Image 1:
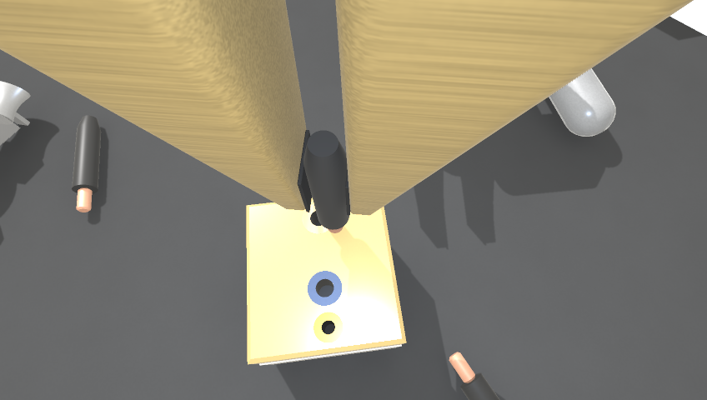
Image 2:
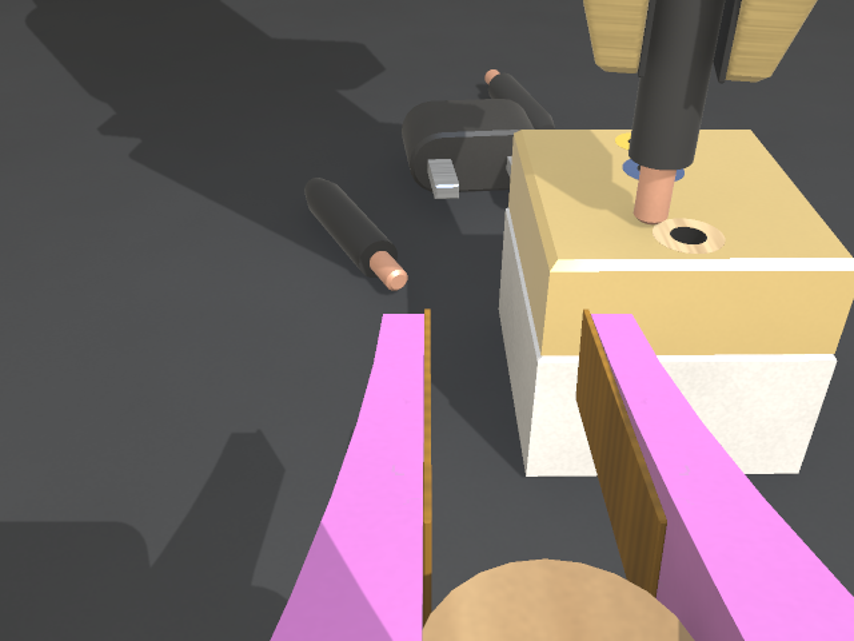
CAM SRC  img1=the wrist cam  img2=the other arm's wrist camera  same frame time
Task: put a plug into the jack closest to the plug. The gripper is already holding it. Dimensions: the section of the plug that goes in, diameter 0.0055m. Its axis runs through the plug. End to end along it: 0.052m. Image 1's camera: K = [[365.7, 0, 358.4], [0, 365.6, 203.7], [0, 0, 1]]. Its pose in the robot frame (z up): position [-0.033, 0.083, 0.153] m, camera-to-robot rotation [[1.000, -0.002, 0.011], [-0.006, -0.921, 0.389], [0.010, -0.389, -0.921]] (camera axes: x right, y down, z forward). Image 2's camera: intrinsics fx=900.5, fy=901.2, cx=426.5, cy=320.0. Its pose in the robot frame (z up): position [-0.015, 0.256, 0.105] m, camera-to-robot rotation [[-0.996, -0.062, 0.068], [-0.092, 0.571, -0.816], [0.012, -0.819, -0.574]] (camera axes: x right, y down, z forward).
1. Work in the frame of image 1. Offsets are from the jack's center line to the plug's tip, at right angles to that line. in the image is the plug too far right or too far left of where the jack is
too far right
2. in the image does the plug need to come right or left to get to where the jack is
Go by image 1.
left
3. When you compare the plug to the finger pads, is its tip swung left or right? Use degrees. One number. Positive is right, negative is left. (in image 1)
0
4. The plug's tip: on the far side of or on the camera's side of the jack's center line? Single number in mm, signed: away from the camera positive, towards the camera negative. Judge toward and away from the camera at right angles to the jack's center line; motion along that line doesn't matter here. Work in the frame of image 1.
-5
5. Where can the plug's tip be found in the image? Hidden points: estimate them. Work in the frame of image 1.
(335, 226)
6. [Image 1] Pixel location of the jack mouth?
(318, 218)
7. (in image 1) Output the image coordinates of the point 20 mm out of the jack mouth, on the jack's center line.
(312, 194)
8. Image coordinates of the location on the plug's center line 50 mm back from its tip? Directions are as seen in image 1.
(323, 148)
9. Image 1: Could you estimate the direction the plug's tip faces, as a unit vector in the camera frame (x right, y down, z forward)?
[-0.01, 0.39, 0.92]
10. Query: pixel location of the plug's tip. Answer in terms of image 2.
(649, 218)
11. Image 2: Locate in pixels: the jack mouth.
(688, 235)
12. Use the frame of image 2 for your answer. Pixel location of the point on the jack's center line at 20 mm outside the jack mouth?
(712, 116)
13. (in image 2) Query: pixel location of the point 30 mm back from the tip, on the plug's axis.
(681, 34)
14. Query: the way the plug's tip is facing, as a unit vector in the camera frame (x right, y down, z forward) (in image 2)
[-0.01, 0.82, 0.57]
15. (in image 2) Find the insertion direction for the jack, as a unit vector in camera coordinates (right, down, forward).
[-0.01, 0.82, 0.57]
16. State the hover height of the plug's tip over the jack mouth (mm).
1 mm
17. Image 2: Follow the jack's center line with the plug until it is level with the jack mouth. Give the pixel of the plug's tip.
(649, 223)
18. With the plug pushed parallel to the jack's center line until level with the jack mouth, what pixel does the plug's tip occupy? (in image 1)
(335, 227)
